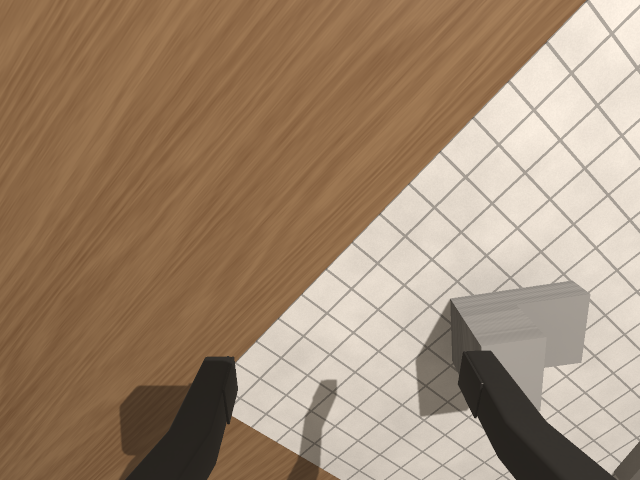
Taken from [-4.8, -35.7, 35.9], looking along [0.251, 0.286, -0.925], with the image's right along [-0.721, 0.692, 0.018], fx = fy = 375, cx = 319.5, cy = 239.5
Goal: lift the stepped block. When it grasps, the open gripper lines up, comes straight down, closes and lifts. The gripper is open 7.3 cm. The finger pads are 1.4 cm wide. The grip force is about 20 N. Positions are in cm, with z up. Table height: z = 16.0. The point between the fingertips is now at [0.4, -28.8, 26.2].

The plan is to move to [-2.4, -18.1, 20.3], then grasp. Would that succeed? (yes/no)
yes
